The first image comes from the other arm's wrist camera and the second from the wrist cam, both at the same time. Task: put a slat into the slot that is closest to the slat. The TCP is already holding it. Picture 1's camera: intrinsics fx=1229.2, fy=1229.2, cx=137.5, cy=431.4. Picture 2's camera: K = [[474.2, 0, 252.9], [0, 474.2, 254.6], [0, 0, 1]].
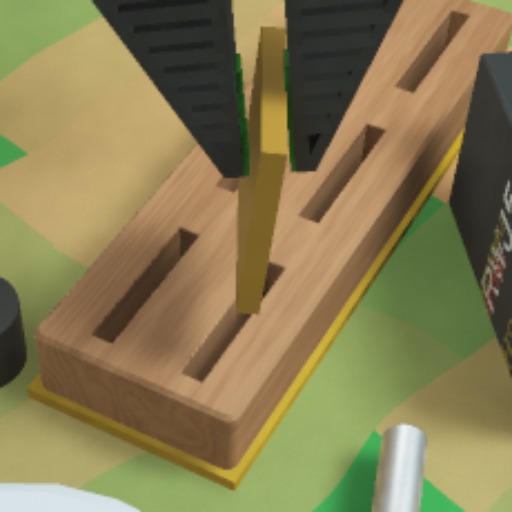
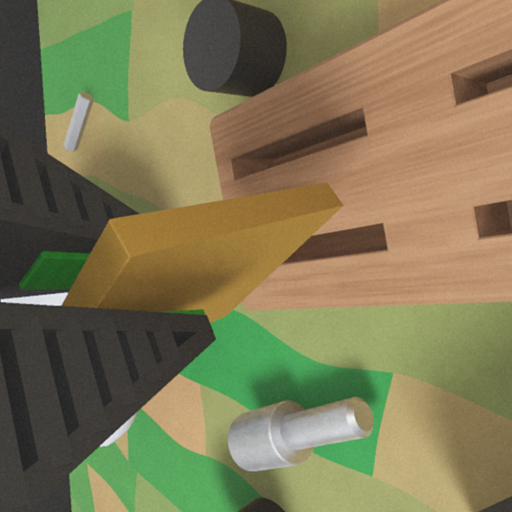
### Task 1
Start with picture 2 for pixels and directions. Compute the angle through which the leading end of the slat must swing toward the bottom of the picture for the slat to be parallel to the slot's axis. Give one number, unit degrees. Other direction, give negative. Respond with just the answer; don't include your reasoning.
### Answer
3.9

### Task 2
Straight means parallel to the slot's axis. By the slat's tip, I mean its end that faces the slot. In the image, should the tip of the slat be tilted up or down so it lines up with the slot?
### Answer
down

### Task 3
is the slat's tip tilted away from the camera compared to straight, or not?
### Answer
yes

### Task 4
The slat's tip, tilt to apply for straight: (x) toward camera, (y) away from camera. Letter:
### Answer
x

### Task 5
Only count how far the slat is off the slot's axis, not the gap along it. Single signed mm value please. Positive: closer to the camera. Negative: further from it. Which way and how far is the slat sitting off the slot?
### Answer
6.0

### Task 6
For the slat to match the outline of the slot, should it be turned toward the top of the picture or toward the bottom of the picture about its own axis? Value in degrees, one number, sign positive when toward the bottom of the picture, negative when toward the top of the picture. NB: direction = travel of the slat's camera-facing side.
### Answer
27.3

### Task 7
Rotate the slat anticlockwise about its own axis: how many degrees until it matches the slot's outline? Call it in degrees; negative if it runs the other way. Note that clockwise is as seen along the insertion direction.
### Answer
-27.3

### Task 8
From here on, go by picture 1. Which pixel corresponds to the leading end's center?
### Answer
[248, 248]

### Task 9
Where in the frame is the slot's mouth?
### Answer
[234, 318]

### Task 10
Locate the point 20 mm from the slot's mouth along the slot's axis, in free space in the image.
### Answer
[236, 265]

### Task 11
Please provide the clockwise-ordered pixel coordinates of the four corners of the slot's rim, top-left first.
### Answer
[264, 259], [285, 267], [202, 381], [180, 372]

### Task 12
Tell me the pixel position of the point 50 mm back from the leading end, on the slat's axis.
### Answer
[273, 88]

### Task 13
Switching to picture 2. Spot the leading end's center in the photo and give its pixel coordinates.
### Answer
[270, 257]

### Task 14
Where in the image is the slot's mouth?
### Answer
[307, 248]

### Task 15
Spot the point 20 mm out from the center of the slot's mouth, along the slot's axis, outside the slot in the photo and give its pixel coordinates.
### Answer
[255, 259]

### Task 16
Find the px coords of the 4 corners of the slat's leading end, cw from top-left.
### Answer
[327, 182], [344, 205], [226, 315], [215, 297]

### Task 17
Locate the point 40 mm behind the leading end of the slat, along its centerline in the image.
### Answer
[124, 305]

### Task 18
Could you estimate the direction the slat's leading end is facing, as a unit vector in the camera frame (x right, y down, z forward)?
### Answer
[0.66, -0.20, 0.72]

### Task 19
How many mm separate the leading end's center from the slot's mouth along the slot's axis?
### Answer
20.9 mm

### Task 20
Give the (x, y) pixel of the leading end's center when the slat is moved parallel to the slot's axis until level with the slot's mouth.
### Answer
[324, 246]

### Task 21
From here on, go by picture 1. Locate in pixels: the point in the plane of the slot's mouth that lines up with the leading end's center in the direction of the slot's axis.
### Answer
[245, 304]

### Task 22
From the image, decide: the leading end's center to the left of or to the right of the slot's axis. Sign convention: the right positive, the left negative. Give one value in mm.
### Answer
2.7
